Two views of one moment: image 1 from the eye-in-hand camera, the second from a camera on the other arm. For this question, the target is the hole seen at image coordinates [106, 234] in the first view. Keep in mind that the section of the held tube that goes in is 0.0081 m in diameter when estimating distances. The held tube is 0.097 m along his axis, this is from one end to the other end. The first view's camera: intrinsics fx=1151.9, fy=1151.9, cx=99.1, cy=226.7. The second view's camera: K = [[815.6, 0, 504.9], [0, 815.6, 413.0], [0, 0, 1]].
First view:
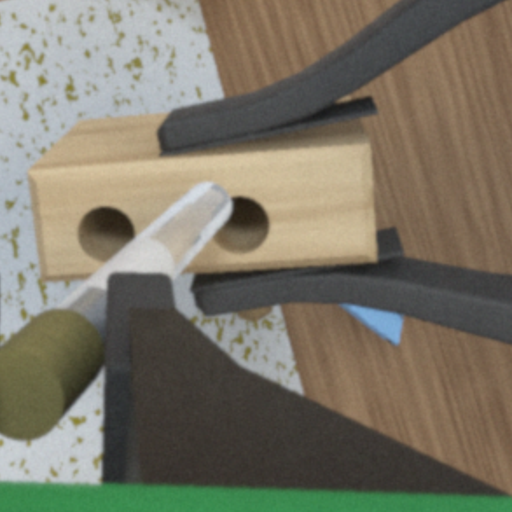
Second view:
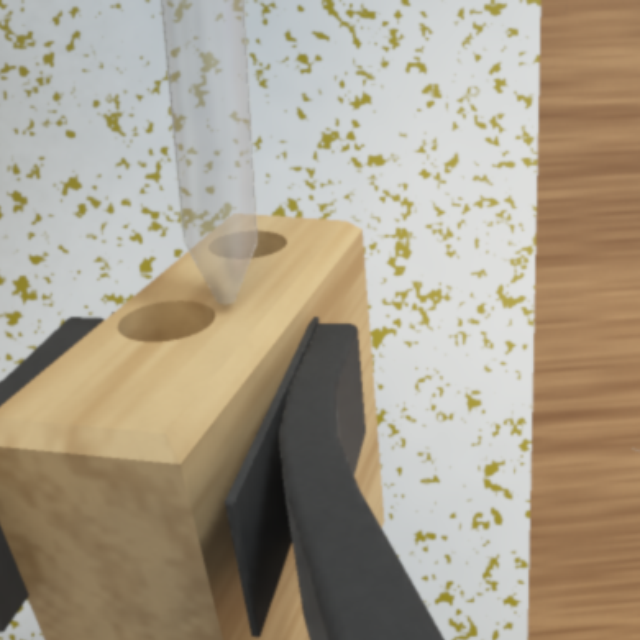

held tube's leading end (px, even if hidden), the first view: (217, 196)
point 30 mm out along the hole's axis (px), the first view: (79, 282)
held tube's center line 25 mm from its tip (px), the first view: (184, 229)
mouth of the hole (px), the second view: (248, 244)
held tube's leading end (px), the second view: (225, 301)
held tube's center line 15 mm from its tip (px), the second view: (215, 171)
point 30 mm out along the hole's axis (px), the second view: (211, 9)
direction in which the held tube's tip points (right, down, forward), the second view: [-0.07, 0.91, 0.41]
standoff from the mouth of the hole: 0.1 cm
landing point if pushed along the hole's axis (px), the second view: (227, 311)
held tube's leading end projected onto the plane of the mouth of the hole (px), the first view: (217, 194)
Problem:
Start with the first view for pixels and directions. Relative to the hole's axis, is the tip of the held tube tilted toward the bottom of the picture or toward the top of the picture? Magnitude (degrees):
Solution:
1° down
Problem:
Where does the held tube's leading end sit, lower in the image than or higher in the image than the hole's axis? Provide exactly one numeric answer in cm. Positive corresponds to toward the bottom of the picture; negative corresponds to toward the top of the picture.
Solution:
-0.8
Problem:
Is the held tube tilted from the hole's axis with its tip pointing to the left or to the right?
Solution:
right
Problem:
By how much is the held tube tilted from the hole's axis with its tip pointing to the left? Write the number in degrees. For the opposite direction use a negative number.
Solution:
-9
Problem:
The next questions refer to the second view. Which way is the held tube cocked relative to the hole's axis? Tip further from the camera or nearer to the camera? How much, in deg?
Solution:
7° nearer
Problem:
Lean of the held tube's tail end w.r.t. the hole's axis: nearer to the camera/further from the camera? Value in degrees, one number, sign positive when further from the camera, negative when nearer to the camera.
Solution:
7
